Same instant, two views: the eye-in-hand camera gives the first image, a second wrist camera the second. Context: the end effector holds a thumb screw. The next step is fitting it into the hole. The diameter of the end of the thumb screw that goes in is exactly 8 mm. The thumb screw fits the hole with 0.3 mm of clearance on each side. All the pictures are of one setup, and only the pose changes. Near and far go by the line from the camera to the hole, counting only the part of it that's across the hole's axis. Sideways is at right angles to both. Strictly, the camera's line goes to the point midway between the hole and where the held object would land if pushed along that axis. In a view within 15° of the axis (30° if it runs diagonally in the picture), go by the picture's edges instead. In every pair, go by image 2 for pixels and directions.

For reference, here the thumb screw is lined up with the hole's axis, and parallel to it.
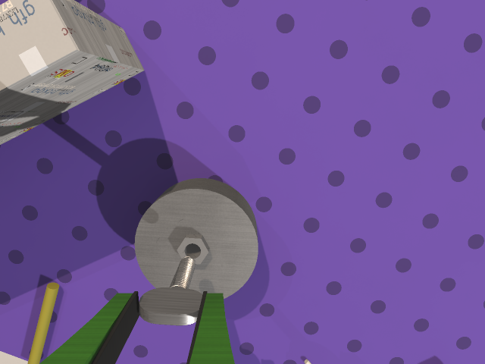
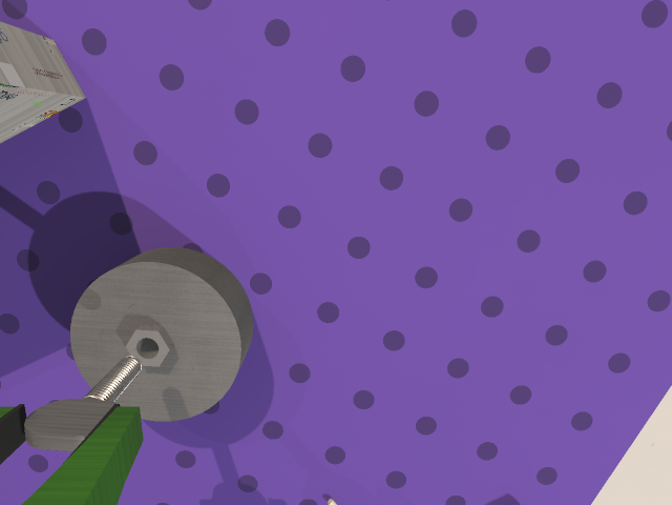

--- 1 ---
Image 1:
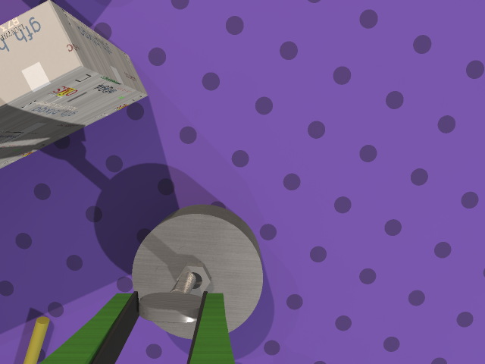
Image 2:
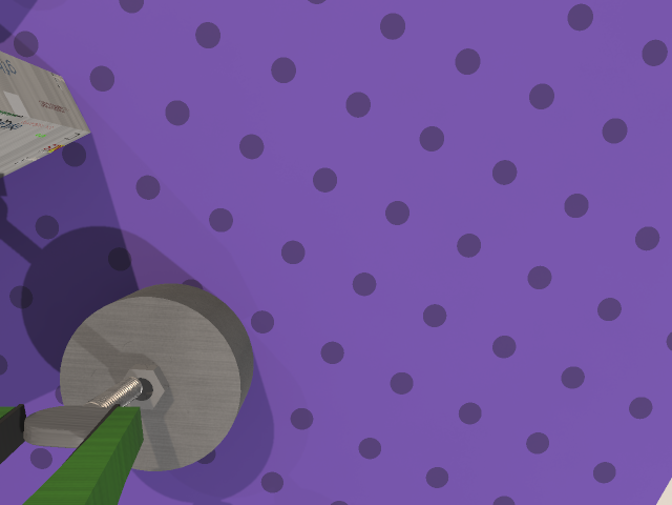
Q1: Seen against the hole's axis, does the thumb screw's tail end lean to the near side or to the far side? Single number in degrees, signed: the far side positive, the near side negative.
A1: -4
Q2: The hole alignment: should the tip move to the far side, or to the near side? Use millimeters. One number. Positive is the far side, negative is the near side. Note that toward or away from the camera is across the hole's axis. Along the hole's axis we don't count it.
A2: -0.5

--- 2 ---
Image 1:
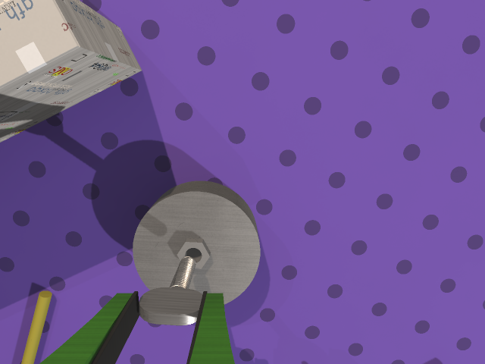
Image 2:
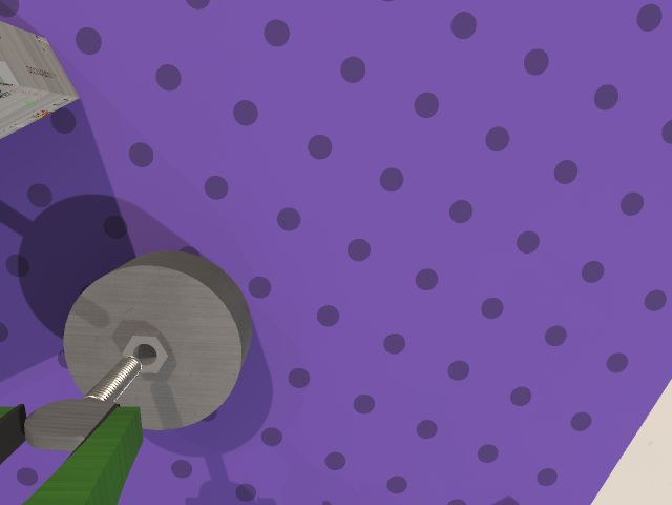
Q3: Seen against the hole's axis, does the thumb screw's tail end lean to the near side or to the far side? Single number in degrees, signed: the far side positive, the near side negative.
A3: 2

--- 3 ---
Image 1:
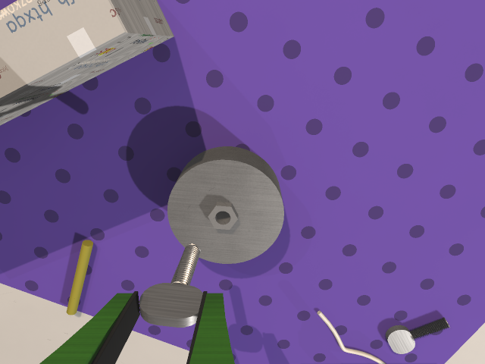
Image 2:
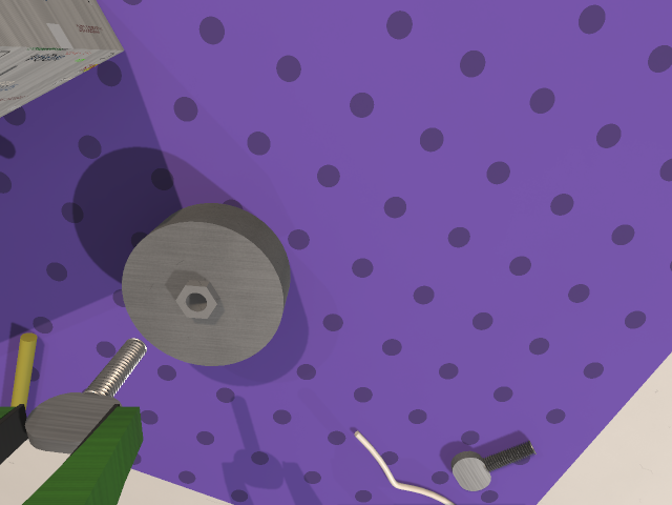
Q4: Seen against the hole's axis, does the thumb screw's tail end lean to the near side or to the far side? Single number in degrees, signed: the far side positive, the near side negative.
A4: 4
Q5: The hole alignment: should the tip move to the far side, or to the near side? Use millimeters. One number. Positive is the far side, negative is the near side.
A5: -8.3

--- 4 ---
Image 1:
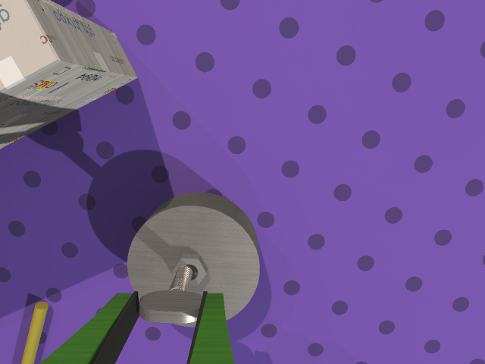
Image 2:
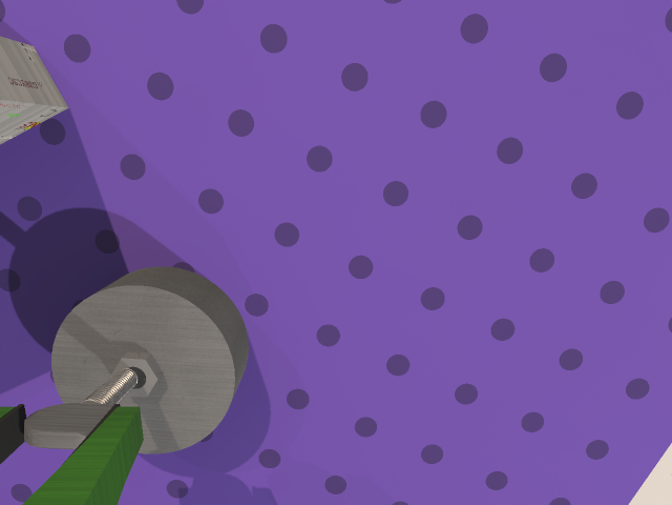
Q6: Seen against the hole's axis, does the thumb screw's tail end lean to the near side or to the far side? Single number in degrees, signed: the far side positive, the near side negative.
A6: -7
